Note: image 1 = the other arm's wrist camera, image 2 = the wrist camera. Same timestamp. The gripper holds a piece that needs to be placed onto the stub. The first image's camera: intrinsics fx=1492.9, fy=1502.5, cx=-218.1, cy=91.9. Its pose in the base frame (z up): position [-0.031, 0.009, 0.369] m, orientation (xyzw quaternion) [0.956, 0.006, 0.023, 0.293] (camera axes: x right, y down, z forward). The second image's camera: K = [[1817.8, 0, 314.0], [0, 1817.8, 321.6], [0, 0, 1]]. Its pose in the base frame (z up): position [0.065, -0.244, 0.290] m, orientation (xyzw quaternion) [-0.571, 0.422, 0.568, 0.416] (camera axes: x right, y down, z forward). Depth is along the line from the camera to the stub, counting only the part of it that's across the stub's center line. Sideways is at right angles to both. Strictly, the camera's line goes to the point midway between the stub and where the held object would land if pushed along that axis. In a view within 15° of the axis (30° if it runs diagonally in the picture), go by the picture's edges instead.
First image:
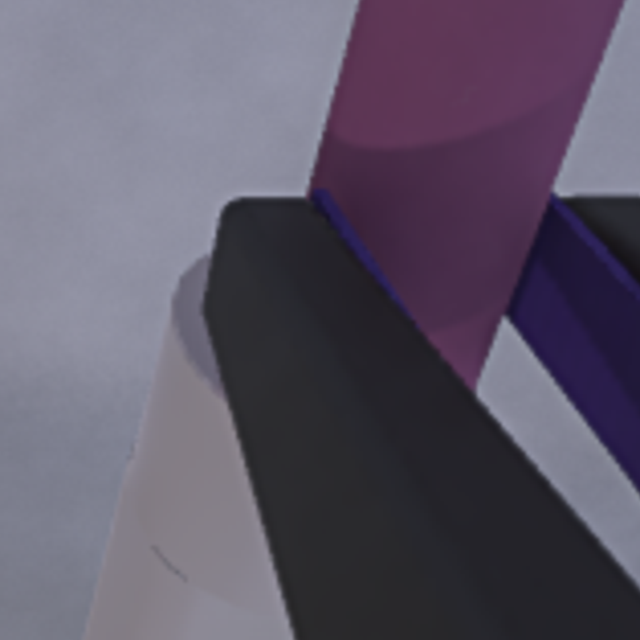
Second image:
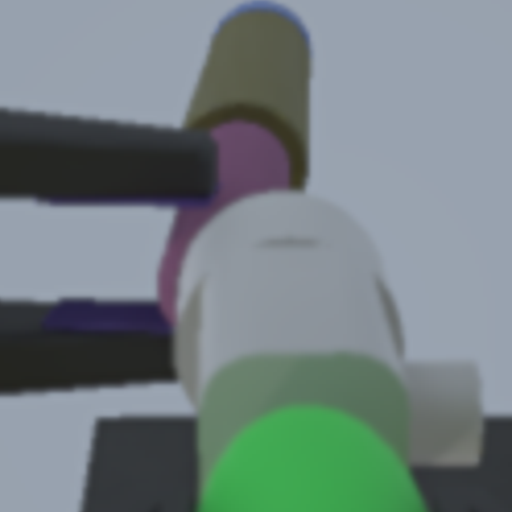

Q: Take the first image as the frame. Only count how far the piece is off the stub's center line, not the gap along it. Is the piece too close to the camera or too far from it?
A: Too far
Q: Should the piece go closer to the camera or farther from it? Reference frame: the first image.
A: Closer
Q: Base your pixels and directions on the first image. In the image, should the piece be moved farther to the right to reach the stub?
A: Yes
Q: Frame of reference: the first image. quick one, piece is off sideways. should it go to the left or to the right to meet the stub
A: to the right
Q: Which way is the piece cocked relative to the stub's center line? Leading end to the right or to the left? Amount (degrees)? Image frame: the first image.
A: 1.5° right
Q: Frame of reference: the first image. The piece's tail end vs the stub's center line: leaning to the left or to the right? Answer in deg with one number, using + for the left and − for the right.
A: 1.5
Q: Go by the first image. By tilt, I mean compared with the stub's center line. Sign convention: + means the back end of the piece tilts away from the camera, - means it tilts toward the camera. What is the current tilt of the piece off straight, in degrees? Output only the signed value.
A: +2.4
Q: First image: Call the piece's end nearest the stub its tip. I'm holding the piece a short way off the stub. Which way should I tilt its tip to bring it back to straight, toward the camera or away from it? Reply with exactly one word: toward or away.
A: away
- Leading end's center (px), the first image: [321, 333]
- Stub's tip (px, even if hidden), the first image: [357, 393]
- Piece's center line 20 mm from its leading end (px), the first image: [261, 511]
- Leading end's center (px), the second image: [283, 292]
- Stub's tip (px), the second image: [218, 290]
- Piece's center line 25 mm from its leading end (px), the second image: [292, 371]
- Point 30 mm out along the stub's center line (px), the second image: [201, 387]
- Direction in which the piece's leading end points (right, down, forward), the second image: [-0.05, -0.30, 0.95]
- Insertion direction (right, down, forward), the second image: [0.00, -0.30, 0.95]
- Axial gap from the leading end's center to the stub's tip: 1 mm
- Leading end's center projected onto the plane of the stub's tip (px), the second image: [283, 290]
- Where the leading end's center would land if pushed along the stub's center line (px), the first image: [323, 326]
